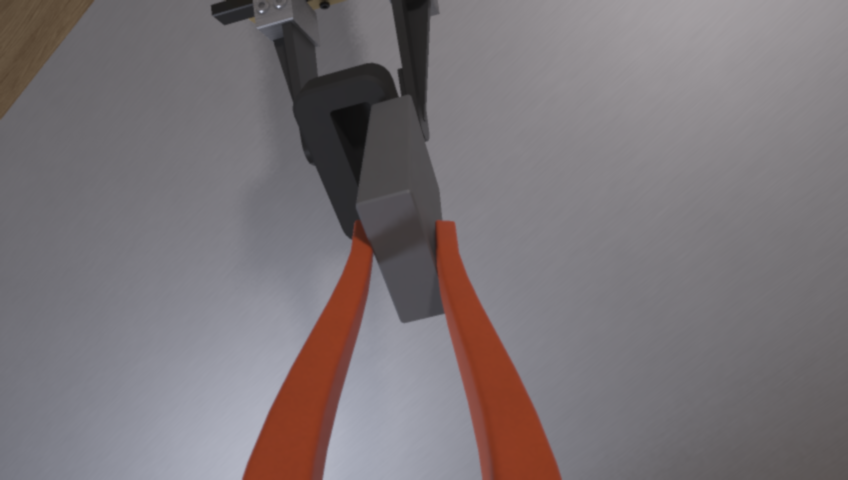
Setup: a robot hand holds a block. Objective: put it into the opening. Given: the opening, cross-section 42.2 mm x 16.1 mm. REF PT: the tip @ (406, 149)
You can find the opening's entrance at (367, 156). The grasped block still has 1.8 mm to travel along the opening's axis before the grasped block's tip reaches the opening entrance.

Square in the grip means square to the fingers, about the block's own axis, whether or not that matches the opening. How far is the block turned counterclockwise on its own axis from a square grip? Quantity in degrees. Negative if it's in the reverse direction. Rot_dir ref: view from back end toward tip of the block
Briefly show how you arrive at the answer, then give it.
Across its tip, its midline runs from (389, 154) to (424, 144)
Square in the fingers, that would run from (388, 149) to (425, 150)
So it's rolled about 17° counterclockwise
=> 17

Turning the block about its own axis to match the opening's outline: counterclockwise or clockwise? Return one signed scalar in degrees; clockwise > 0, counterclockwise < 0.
-1

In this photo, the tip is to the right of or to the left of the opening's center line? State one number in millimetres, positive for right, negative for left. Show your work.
Tip at (406, 149), opening at (367, 156)
Gap along the axis ≈ 1.8 mm
Pushed straight in, it lands at (407, 147)
Its miss has a component of 35.9 px right
Scale that way ≈ 2.61 px/mm
Offset = 35.9 / 2.61 = 13.8 mm
=> 13.8

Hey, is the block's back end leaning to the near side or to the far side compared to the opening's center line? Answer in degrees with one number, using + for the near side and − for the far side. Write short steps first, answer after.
Tip at (406, 149)
50 mm back along its center line: (406, 213)
If it were straight, that would be at (391, 217)
The difference has a component of 7.8 px to the near side
At about 2.75 px/mm, that's 7.8 / 2.75 = 2.8 mm
Its back end leans asin(2.8 / 50) = 3° that way, so its tip points to the far side
=> 3

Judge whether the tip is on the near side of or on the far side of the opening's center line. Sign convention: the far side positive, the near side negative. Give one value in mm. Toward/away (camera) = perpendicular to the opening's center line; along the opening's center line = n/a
-8.4

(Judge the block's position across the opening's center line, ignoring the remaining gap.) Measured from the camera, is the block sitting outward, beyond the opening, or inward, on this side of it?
Inward

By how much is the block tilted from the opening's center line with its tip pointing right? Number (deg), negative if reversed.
-5

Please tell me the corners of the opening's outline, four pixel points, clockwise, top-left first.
(328, 111), (368, 100), (403, 198), (365, 206)

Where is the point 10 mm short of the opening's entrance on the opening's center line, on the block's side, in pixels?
(363, 168)

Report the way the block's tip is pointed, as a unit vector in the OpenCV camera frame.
[-0.01, -0.52, 0.86]

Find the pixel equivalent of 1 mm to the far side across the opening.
2.3
